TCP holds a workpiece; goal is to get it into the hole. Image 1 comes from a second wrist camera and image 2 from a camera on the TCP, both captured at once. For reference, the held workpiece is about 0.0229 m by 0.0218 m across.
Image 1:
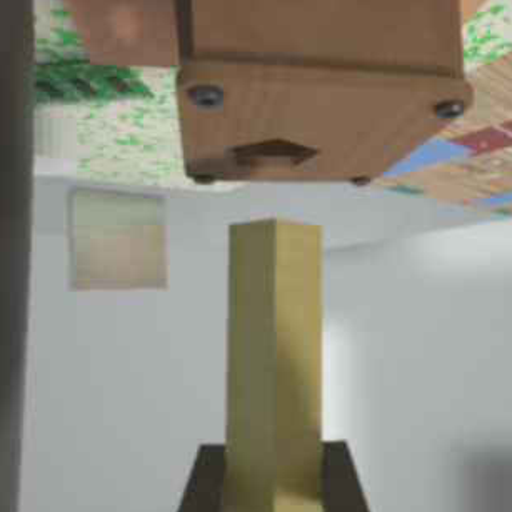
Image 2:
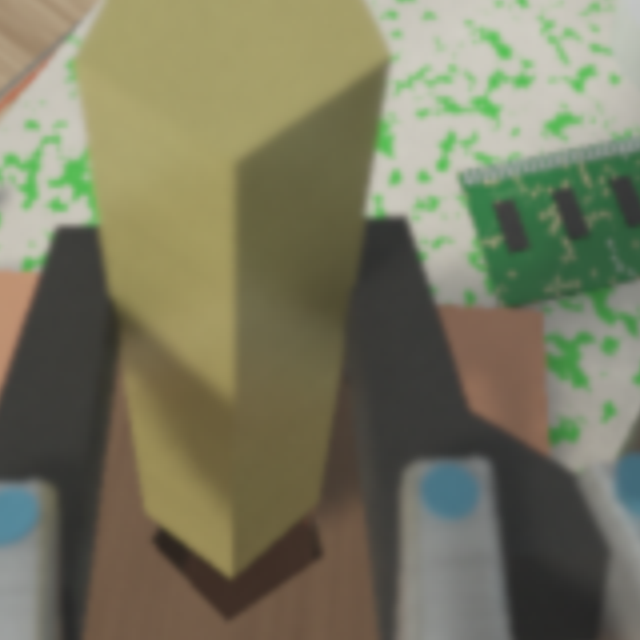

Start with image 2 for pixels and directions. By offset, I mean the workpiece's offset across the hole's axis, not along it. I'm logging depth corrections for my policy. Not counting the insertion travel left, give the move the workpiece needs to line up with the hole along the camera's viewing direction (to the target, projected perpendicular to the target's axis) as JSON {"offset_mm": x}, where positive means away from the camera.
{"offset_mm": 0.8}
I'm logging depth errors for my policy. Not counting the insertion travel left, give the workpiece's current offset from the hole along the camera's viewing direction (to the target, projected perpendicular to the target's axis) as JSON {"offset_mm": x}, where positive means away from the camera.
{"offset_mm": -0.8}
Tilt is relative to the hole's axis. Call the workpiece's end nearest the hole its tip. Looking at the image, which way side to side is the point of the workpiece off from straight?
Left
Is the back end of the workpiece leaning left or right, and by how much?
Right, 3°
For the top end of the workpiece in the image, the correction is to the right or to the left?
left
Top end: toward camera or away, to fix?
away
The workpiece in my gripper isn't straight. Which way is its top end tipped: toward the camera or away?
Toward the camera.
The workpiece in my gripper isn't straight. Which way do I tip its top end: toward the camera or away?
Away from the camera.
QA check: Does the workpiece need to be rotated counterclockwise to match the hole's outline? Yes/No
No
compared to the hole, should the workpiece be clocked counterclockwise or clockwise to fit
clockwise
